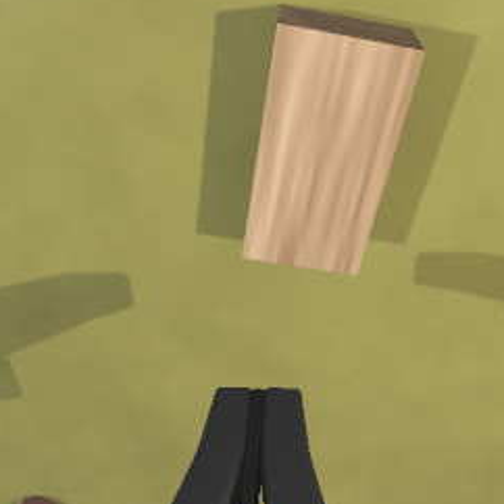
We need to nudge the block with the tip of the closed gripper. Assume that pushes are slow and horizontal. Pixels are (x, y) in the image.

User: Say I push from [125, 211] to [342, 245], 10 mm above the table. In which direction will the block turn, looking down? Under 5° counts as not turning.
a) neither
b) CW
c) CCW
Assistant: c

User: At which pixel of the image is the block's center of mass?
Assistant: [321, 150]

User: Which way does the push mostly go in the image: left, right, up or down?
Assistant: right
